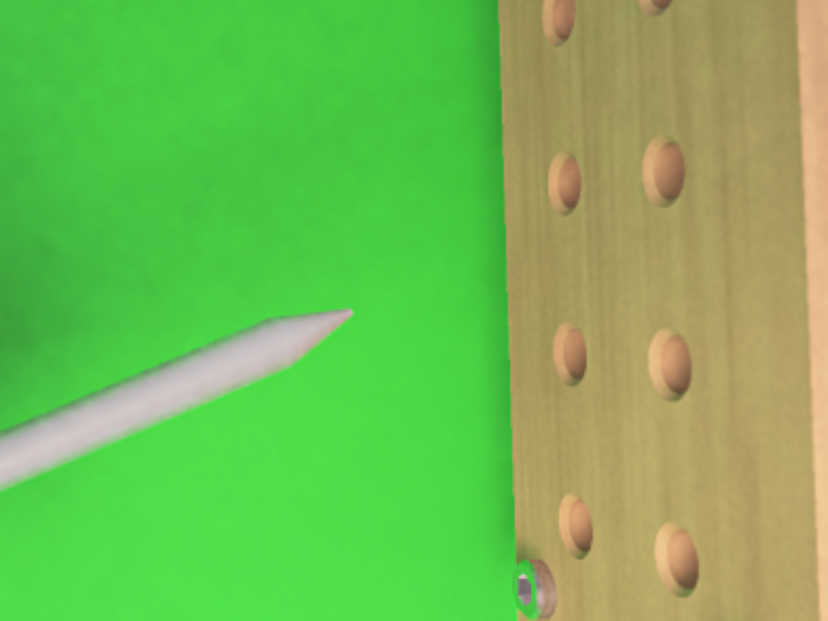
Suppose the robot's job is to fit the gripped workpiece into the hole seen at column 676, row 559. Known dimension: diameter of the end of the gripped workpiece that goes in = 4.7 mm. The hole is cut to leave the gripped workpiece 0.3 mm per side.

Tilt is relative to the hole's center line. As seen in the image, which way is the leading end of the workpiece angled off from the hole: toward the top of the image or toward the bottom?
top
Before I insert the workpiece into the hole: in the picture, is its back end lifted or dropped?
Dropped
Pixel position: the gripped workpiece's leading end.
[350, 311]
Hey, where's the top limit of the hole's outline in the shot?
[673, 530]
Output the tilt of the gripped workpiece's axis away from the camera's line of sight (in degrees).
70.8°
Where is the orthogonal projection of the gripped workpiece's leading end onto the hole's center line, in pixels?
[367, 572]
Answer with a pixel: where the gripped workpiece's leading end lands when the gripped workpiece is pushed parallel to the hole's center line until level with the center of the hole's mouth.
[653, 304]
